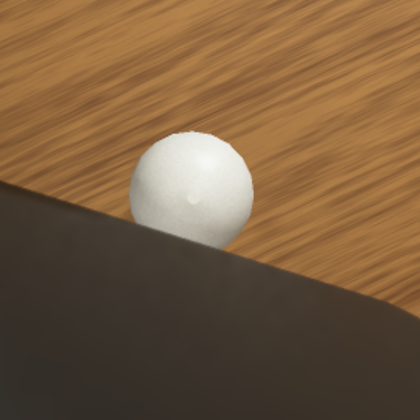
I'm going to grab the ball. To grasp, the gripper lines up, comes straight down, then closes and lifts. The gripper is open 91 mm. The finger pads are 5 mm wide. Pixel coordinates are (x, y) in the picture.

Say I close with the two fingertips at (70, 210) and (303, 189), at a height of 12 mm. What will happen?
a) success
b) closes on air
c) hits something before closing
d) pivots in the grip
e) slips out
a
